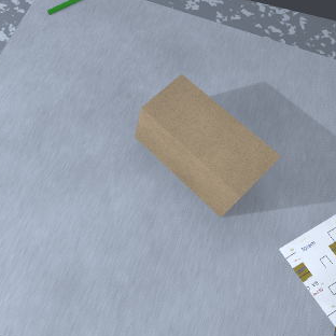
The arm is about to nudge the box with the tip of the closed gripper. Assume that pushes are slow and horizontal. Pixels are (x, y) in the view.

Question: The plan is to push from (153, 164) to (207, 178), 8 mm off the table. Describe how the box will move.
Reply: It slides, and turns counterclockwise by about 15° (seen from above).
